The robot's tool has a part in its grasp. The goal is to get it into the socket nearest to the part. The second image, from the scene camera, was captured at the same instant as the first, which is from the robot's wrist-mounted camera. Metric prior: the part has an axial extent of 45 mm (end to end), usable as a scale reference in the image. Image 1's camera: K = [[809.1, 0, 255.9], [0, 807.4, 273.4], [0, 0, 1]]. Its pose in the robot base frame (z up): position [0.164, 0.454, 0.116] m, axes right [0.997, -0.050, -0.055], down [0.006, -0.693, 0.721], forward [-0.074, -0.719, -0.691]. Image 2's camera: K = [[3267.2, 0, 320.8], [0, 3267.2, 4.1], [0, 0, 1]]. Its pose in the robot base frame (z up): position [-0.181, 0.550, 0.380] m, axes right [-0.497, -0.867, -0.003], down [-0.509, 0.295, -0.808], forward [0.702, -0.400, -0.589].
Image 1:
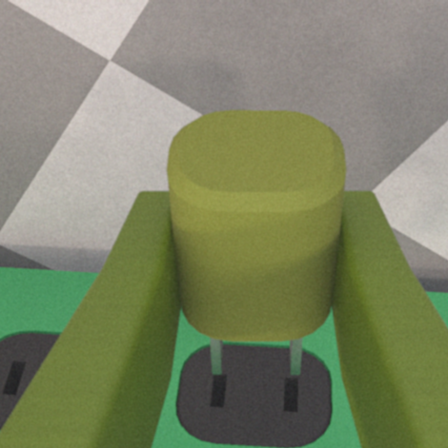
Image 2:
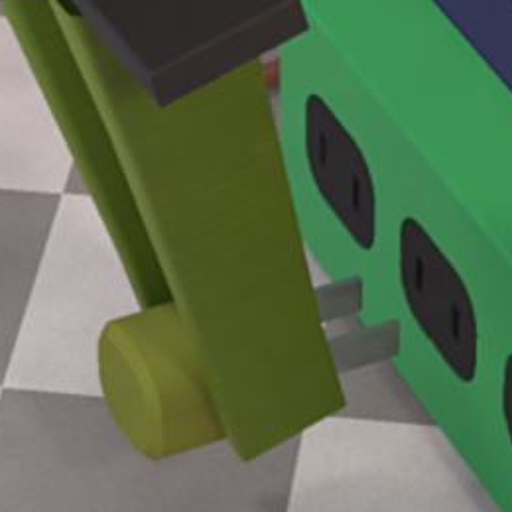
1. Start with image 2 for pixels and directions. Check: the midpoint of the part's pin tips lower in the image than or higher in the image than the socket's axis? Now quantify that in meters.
0.0006 m higher

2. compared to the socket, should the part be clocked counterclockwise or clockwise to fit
clockwise

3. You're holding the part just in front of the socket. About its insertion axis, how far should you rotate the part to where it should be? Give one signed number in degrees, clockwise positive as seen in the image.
+3°

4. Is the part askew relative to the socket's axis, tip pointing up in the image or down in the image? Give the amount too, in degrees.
1° down

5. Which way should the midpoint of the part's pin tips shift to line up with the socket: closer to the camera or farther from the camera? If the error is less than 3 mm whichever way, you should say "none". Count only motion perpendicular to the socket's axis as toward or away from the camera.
none

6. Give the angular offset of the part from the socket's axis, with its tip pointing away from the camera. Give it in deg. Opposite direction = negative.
2
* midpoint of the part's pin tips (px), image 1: x=256, y=360
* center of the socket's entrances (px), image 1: x=254, y=392
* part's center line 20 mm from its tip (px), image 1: x=256, y=280
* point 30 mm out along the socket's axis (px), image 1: x=259, y=274
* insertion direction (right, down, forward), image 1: [-0.03, 0.69, 0.72]
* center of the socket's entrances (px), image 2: x=437, y=299
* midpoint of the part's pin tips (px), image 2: x=379, y=314
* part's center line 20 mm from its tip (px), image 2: x=267, y=348
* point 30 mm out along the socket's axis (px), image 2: x=267, y=354
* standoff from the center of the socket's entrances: 0.0103 m
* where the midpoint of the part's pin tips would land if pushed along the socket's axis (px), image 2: x=437, y=295
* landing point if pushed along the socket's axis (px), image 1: x=254, y=396

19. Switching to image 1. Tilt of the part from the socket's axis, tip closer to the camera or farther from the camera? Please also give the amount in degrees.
2° farther

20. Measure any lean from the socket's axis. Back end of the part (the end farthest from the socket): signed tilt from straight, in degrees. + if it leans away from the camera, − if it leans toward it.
-2°
